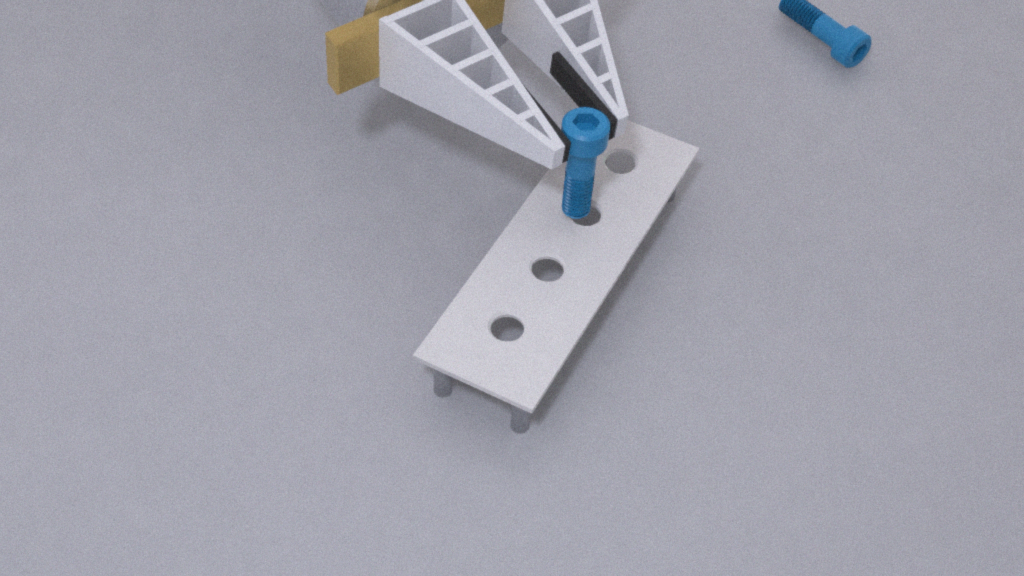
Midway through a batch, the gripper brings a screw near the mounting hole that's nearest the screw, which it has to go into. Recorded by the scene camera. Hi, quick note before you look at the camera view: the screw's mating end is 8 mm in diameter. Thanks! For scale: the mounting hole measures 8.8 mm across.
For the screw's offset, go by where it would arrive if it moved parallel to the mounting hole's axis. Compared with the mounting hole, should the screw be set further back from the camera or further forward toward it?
Further back

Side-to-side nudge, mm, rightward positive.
2.8 mm
